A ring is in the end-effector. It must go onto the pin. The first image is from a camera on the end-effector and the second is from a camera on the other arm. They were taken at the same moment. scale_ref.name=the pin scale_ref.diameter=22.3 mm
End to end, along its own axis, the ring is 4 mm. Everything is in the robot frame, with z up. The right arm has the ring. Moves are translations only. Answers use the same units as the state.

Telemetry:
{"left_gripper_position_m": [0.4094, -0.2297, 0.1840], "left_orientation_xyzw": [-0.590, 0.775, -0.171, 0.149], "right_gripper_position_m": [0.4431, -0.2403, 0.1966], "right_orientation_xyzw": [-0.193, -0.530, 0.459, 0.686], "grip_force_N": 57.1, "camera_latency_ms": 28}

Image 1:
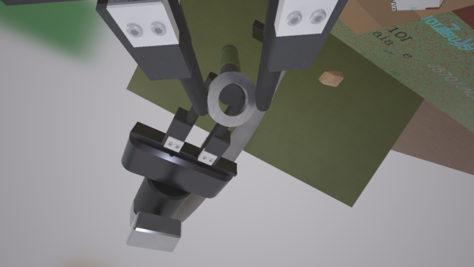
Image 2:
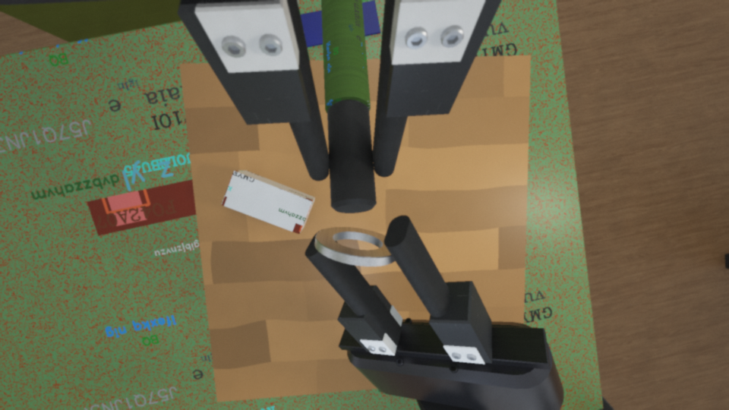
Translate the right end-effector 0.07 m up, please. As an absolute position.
[0.4431, -0.2403, 0.2666]
